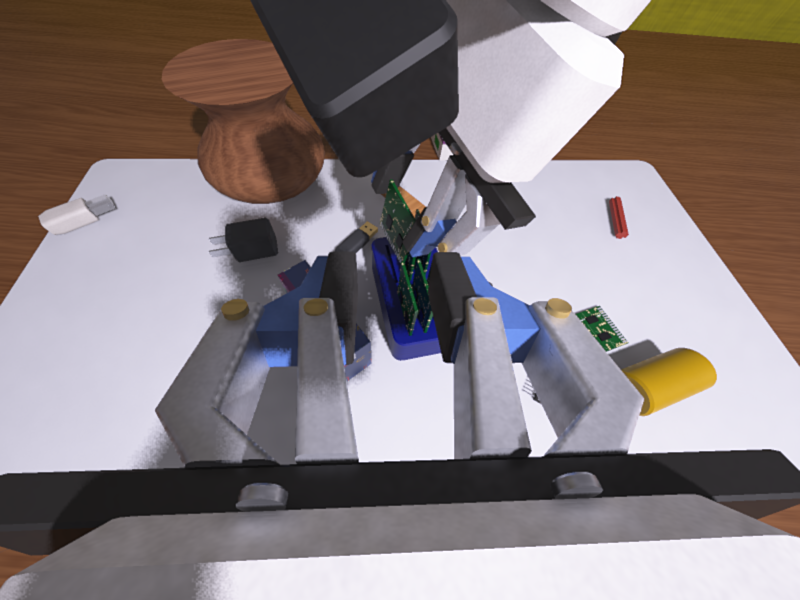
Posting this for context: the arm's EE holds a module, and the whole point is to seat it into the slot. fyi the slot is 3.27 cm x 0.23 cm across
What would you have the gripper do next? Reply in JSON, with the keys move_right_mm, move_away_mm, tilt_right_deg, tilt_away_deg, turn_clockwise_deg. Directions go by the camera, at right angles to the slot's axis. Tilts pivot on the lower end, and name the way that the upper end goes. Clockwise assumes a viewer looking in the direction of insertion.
{"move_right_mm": 1.1, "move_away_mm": 1.6, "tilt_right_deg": -8, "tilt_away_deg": 5, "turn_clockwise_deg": 14}
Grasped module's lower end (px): [391, 243]
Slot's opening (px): [391, 263]
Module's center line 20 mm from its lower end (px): [397, 223]
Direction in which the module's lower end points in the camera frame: [-0.18, 0.40, 0.90]
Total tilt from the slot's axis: 9 deg
